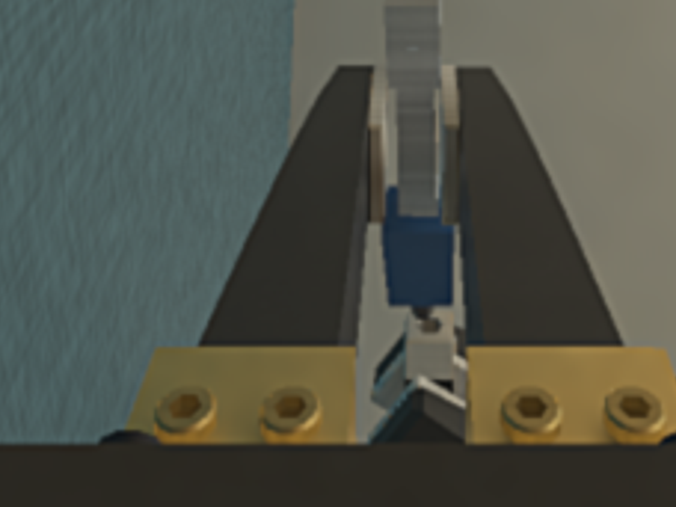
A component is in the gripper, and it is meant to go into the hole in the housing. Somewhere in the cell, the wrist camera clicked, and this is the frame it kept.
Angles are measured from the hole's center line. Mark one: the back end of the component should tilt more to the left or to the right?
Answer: right

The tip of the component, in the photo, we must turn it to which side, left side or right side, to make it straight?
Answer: left

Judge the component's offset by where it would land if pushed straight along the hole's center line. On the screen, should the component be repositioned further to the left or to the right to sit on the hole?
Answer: It should be repositioned further to the right.

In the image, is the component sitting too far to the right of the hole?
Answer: No

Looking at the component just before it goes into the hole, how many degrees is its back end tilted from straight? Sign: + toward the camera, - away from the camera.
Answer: +9°
